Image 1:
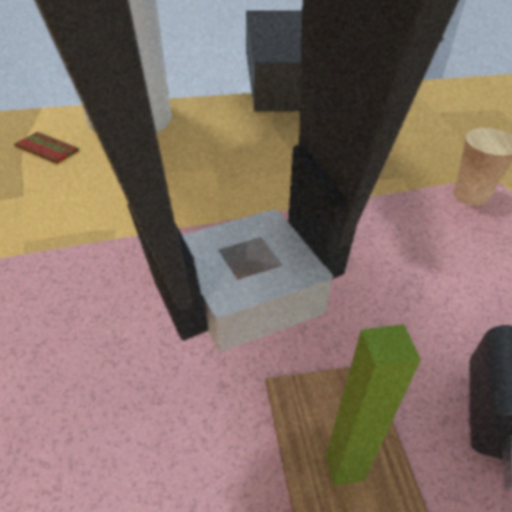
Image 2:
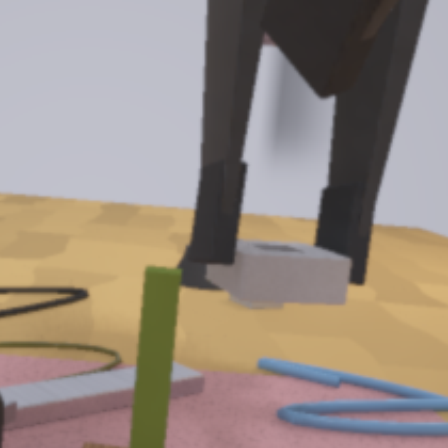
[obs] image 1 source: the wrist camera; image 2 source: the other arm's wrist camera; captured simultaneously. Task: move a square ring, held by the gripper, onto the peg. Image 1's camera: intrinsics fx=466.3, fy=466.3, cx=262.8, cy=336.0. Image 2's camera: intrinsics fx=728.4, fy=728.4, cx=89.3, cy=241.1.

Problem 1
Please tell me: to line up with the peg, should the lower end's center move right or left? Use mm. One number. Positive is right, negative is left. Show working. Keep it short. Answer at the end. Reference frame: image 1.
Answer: Lower end at (250,293), peg at (390,344)
Gap along the axis ≈ 0.5 mm
Pushed straight on, it lands at (250,295)
Its miss has a component of 146.2 px left
Scale that way ≈ 4.62 px/mm
Offset = 146.2 / 4.62 = 31.6 mm
Answer: +31.6
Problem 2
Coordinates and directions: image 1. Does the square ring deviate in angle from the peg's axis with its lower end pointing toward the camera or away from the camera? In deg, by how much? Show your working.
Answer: If it were straight, the square ring would be seen about 45° from end-on
It's seen about 45° from end-on
Its tail end leans 45 - 45 = 0°
Answer: 0°
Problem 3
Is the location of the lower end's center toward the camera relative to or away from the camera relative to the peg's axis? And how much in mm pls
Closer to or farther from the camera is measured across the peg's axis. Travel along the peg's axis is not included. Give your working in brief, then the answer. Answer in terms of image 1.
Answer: Image 1: lower end at (250,293), peg at (390,344)
Image 2: lower end at (271,291), peg at (163,269)
Let g be the gap along the axis, d the offset away from image 1's camera, and s the offset to the right in image 1
s ≈ -31.6 mm
In image 1 it looks 0.4 mm out along the axis: 0.66 g + 0.73 d + 0.18 s = 0.4
In image 2 it looks -2.7 mm out along the axis: 0.99 g - 0.15 d + 0.06 s = -2.7
Solving: g = 0.4 mm, d = 8.0 mm
Answer: Away, 8.0 mm
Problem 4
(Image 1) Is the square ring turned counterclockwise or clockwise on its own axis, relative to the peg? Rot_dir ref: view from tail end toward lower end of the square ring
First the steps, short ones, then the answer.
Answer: Across its lower end, its midline runs from (196,311) to (299,276)
Matched to the peg, that would run from (192,299) to (305,287)
So it's rolled about 17° counterclockwise
Answer: Counterclockwise
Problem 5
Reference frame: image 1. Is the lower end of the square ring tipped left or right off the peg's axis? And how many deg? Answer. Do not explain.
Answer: 0°
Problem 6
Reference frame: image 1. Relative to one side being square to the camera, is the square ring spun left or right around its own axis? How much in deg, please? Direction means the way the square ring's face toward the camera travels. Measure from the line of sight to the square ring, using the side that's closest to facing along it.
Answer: Right, 25°
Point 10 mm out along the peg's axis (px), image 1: (402,311)
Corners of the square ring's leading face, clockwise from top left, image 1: (176,274), (274,244), (328,313), (219,353)
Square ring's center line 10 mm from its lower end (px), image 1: (249,259)
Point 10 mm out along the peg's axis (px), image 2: (166,233)
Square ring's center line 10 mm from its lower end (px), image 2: (276,250)
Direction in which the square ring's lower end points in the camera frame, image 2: [-0.08, 0.99, 0.14]
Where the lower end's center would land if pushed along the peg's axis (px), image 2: (271,293)
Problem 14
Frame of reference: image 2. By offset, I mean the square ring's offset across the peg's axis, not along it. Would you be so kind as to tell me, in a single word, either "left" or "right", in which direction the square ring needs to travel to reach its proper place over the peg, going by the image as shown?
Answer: left
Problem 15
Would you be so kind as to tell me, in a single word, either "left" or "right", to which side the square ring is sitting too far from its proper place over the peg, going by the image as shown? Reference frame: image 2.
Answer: right
